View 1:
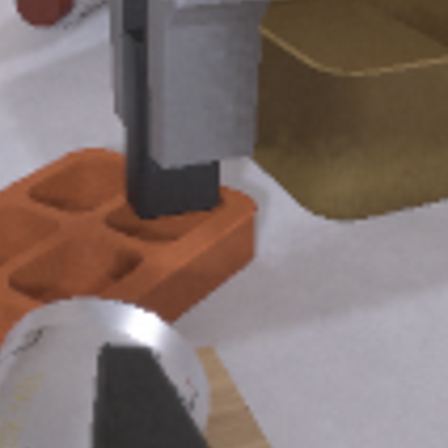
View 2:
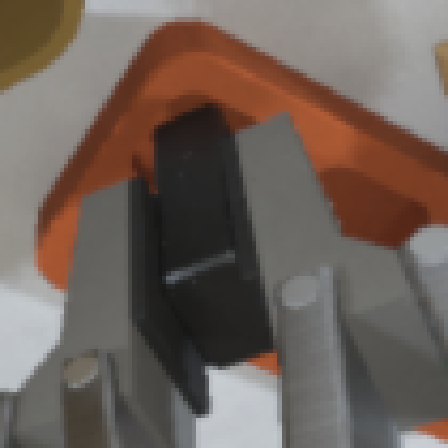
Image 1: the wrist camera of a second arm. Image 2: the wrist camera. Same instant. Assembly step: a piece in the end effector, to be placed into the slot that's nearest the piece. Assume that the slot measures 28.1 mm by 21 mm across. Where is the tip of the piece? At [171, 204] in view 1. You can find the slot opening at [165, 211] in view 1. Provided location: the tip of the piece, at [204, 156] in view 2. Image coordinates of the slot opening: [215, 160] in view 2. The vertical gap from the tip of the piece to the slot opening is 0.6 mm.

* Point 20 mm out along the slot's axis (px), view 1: [163, 133]
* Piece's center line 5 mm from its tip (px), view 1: [171, 185]
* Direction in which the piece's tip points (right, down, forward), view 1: [0.04, 0.91, 0.42]
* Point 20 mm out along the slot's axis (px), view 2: [230, 228]
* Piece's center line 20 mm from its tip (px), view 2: [213, 223]
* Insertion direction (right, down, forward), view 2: [-0.05, -0.61, 0.79]
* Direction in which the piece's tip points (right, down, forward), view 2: [0.00, -0.60, 0.80]
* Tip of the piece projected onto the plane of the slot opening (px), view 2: [204, 154]
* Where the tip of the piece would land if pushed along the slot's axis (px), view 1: [171, 207]

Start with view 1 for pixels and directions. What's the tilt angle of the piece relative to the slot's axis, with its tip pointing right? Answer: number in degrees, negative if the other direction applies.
-1

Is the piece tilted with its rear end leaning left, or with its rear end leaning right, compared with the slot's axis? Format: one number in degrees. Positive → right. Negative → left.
1

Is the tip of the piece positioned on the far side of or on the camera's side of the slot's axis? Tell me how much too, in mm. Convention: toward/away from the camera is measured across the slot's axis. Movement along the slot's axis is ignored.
2 mm to the far side

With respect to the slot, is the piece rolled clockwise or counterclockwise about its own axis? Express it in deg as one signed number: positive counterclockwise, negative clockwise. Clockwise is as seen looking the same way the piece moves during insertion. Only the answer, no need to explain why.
-33

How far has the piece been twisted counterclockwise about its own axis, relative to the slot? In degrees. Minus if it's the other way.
-33
